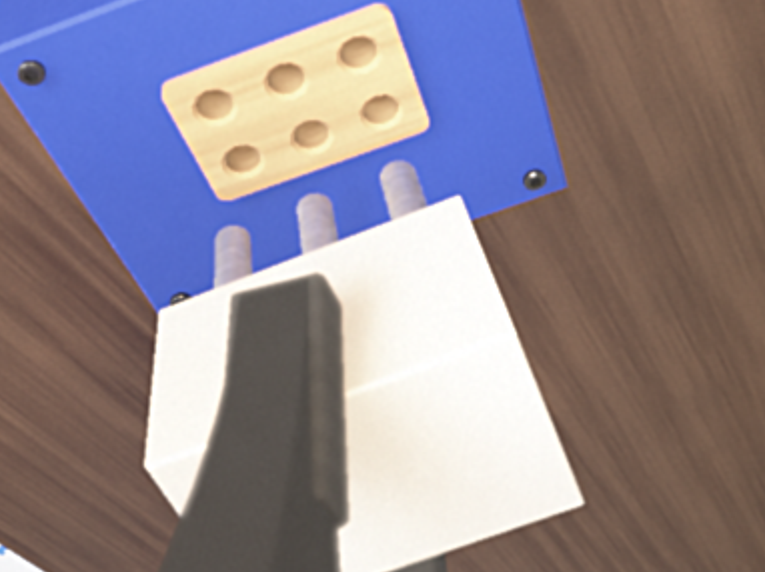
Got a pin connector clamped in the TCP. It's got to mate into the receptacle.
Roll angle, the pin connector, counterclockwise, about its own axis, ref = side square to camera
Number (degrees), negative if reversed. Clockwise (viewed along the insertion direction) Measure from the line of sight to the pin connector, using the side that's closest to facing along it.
14
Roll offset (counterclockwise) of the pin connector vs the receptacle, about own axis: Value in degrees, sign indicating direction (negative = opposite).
2
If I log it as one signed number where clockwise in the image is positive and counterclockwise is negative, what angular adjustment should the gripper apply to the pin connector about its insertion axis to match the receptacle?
2°
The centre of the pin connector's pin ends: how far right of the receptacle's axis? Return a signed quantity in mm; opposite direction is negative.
0.6
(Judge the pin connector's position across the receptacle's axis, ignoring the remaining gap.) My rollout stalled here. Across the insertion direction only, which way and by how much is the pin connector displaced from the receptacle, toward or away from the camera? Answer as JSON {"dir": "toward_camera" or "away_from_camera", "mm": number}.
{"dir": "away_from_camera", "mm": 3.0}
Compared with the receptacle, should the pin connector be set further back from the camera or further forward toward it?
Further forward
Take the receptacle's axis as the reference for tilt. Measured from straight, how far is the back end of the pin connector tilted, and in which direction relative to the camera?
9°, toward the camera
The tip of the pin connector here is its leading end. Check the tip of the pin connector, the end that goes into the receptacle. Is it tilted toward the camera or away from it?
Away from it
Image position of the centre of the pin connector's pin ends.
(331, 241)
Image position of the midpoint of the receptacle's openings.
(299, 110)
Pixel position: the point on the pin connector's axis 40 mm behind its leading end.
(371, 479)
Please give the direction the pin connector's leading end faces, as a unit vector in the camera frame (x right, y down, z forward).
[-0.08, -0.44, 0.90]
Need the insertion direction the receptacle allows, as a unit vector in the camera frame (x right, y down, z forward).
[-0.12, -0.56, 0.82]
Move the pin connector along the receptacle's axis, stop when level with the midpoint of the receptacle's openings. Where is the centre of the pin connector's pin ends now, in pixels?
(306, 124)
